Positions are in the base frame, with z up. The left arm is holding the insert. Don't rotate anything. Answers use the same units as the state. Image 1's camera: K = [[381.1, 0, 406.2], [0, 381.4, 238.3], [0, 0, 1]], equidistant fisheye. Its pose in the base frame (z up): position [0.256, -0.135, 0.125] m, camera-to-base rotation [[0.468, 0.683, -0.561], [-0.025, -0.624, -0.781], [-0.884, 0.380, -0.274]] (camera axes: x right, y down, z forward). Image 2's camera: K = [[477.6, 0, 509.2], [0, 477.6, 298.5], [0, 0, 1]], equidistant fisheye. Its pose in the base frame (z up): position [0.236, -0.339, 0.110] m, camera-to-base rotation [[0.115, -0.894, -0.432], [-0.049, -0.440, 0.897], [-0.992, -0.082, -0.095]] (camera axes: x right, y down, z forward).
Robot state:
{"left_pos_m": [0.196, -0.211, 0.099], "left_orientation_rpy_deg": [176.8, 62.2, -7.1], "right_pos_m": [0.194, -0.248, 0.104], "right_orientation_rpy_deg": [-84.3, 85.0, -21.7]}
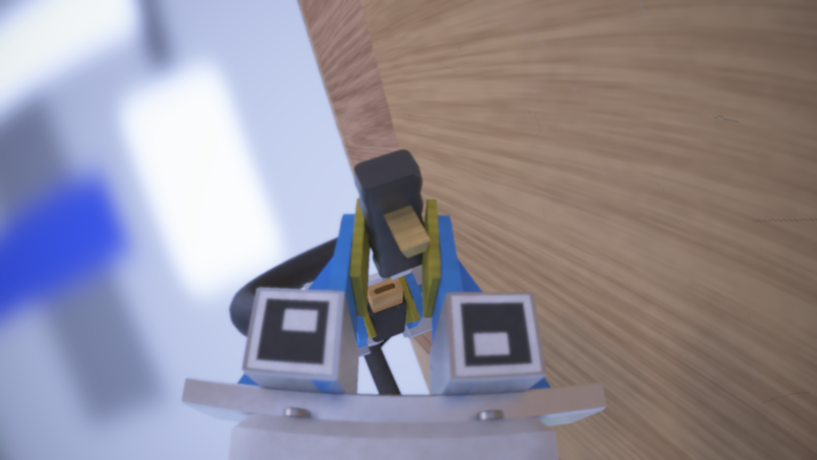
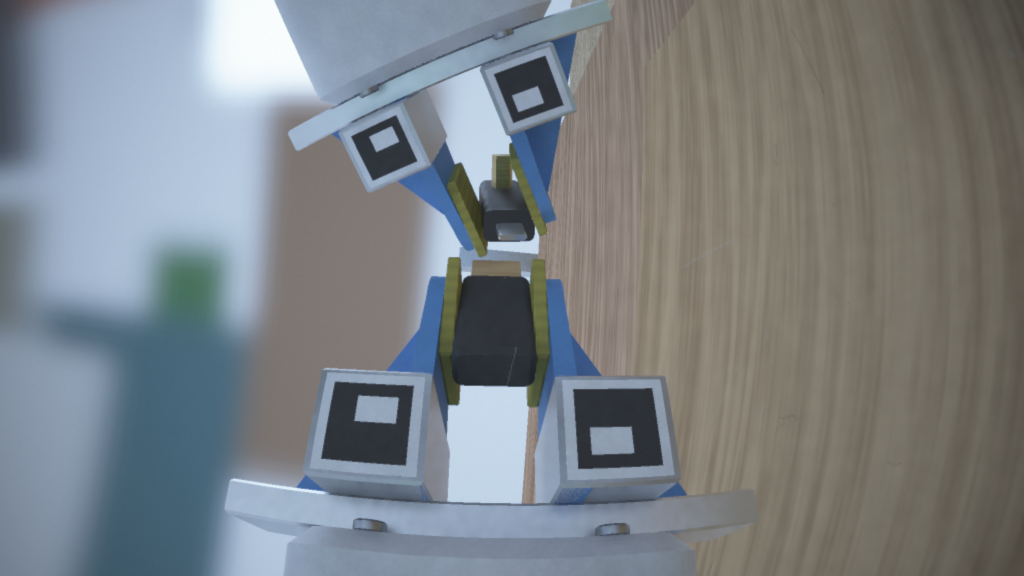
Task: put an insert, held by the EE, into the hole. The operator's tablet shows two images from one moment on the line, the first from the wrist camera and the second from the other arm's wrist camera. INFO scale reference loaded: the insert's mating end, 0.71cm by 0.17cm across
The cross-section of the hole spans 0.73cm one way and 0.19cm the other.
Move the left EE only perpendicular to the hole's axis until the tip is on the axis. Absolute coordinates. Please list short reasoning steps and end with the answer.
Now at [0.196, -0.211, 0.099]
Move by [-0.004, 0.000, 0.004]
x: 0.196 - 0.004 = 0.192
y: -0.211 + 0.000 = -0.211
z: 0.099 + 0.004 = 0.103
So: [0.192, -0.211, 0.103]
